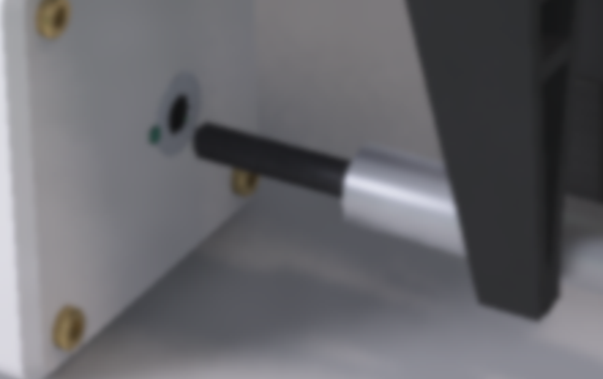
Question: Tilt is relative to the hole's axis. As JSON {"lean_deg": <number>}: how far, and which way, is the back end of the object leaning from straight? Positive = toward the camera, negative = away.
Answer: {"lean_deg": -3}
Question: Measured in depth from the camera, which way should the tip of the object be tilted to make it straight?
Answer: Away from the camera
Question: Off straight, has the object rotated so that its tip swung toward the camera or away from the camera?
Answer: Toward the camera
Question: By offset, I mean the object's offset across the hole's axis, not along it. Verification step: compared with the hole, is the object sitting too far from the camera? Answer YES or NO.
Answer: YES
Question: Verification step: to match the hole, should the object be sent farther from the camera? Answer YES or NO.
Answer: NO
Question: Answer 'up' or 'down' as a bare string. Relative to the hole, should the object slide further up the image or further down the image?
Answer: up
